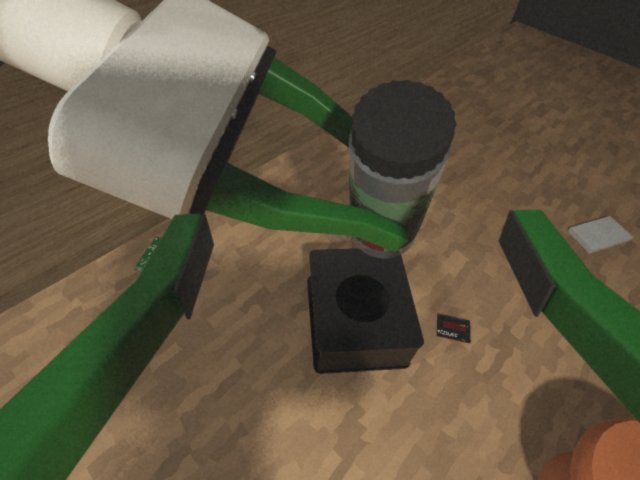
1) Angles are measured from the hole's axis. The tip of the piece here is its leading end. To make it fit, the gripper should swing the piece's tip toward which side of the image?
Left
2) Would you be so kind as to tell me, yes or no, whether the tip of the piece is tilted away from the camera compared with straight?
Yes
